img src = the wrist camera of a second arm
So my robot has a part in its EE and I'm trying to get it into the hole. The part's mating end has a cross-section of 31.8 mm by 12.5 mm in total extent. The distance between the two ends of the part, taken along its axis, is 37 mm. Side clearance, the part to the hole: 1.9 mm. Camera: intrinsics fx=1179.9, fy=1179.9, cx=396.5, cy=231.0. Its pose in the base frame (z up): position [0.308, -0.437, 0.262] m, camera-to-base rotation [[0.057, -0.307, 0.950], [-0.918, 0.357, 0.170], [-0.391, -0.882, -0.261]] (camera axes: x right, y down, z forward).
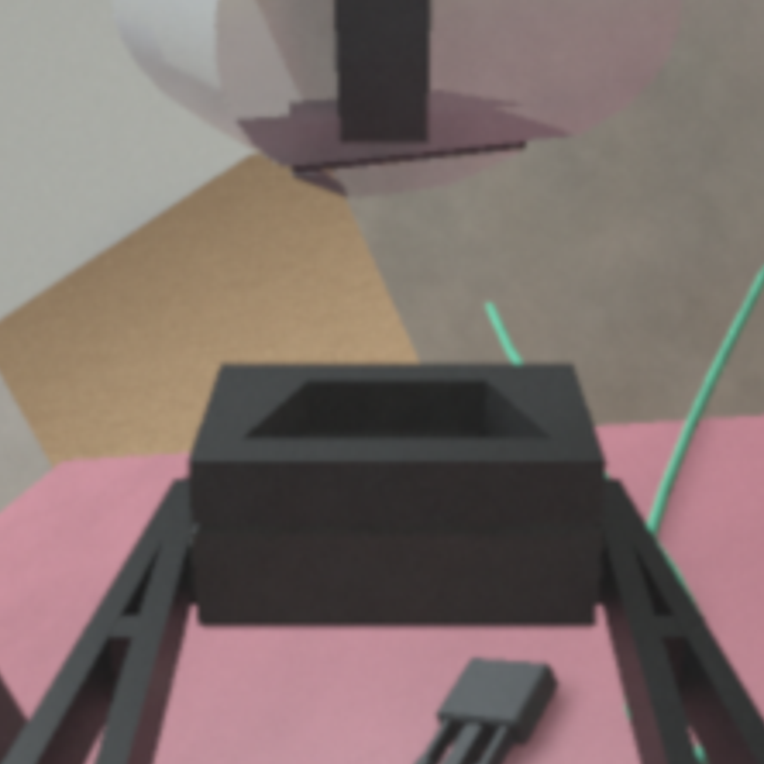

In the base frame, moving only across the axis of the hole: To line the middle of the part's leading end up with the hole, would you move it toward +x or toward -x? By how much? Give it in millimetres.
-x, 6.3 mm

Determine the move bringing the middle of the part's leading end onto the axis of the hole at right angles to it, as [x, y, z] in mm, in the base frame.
[-6.3, -1.3, -0.5]

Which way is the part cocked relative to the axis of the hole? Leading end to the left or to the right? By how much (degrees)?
Left, 1 degree

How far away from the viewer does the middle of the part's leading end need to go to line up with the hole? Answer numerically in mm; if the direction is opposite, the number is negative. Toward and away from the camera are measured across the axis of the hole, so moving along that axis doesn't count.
-6.4

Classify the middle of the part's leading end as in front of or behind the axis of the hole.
Behind

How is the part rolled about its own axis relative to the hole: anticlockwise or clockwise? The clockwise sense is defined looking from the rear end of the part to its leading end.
Anticlockwise

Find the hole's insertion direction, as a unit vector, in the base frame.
[0.00, 0.39, -0.92]

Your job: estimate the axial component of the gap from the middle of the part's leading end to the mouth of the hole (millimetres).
27.3 mm

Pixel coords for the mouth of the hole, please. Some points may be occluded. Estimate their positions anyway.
(397, 407)

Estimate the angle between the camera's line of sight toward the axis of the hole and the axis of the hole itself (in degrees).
64 degrees

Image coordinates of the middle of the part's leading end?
(388, 187)

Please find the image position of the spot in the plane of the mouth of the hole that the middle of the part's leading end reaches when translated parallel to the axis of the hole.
(389, 386)

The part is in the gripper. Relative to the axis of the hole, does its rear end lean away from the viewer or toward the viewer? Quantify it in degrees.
0 degrees
